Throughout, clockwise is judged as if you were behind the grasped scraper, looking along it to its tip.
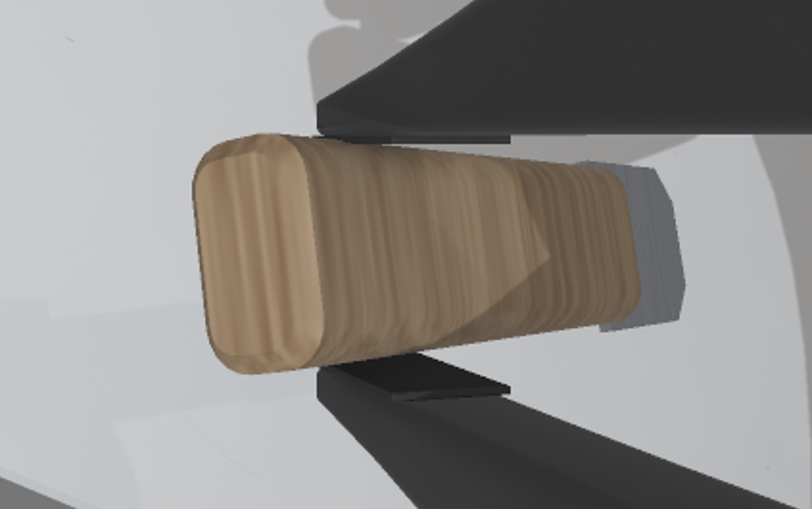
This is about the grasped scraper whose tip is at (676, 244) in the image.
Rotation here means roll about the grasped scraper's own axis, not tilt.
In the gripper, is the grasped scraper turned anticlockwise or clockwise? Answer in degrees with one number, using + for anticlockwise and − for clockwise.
10
